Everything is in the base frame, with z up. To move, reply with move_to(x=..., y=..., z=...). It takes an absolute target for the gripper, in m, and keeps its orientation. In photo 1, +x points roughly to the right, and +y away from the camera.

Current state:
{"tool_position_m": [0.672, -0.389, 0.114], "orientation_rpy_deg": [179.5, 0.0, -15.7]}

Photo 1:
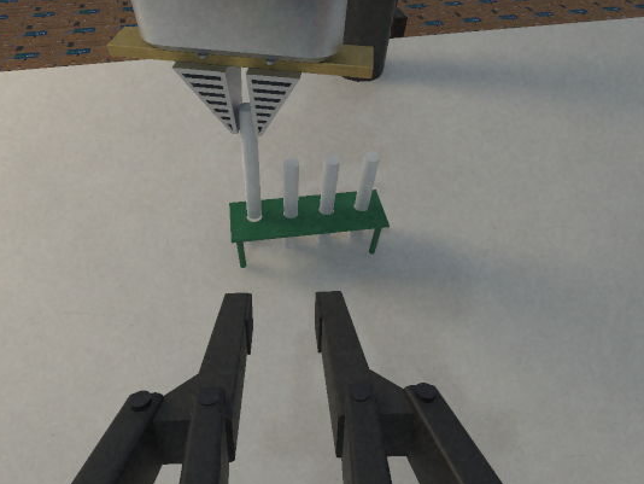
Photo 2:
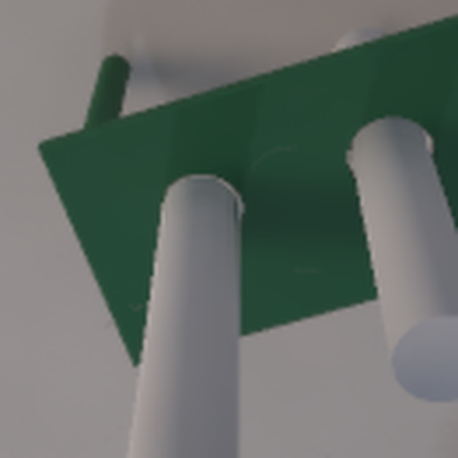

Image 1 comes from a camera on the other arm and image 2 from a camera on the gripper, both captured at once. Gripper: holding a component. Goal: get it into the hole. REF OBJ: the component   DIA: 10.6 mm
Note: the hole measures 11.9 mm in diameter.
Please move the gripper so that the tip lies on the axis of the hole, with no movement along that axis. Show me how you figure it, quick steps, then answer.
Now at [0.672, -0.389, 0.114]
Move by [0.000, -0.001, 0.000]
x: 0.672 + 0.000 = 0.672
y: -0.389 - 0.001 = -0.390
z: 0.114 + 0.000 = 0.114
Final answer: move_to(x=0.672, y=-0.390, z=0.114)
